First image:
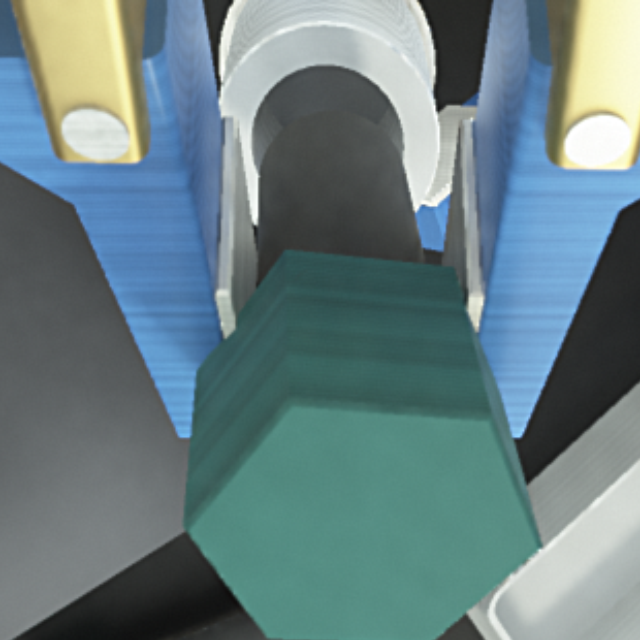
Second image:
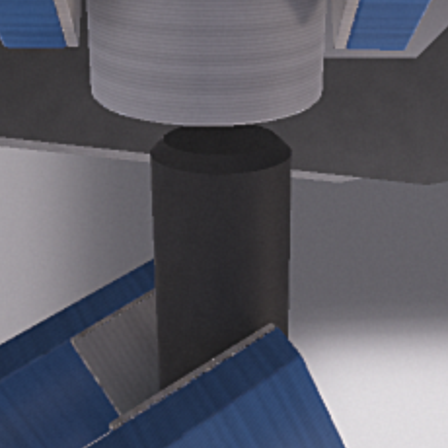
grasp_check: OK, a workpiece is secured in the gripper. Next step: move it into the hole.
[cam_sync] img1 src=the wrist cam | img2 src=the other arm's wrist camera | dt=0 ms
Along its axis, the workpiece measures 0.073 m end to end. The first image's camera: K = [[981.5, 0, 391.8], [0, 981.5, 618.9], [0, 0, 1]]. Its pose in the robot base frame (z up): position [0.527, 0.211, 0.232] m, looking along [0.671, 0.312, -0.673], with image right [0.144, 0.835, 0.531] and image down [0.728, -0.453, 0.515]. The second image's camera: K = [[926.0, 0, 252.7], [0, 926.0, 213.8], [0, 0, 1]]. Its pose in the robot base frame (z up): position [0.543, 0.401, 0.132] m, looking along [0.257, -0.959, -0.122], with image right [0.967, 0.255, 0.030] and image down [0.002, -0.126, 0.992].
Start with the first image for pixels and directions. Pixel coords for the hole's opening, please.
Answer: (327, 148)

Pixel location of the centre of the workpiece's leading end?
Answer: (332, 182)

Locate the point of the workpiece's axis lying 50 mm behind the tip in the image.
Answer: (353, 389)

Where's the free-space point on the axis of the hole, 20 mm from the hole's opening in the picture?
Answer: (327, 212)

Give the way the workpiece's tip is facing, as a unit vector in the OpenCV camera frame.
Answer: [-0.09, -0.73, 0.67]

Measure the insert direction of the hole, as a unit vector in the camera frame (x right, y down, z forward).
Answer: [-0.04, -0.73, 0.68]

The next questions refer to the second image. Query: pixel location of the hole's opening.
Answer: (207, 90)

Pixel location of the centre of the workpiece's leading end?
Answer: (220, 137)

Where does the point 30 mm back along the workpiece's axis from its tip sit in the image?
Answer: (222, 323)

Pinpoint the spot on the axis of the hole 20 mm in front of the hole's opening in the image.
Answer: (207, 220)

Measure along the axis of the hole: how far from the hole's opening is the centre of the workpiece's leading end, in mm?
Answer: 7.0 mm

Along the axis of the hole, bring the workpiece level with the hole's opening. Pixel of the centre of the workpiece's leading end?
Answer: (221, 90)

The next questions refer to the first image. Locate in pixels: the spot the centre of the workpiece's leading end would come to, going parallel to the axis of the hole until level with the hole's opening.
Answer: (332, 161)

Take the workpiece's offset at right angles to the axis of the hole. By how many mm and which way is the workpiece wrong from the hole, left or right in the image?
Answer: 0.6 mm right

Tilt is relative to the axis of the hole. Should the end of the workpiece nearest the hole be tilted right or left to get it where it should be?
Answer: right

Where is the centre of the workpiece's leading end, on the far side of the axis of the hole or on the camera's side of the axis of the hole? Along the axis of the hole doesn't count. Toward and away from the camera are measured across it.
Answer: far side
